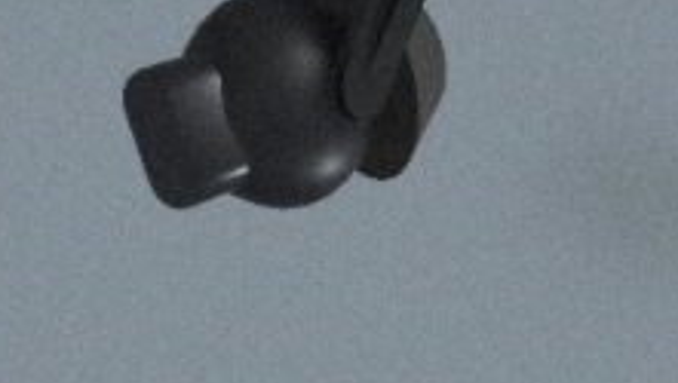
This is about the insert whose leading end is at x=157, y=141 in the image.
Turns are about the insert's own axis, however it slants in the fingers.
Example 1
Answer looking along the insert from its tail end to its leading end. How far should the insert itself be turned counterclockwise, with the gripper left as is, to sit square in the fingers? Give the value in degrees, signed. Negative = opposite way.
14.2
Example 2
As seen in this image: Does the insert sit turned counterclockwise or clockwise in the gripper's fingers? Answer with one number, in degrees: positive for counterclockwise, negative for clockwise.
14.2
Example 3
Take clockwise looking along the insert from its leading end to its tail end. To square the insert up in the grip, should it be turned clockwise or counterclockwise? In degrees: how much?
Clockwise, 14.2°
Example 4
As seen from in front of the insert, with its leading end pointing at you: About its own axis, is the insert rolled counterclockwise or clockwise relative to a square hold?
Counterclockwise
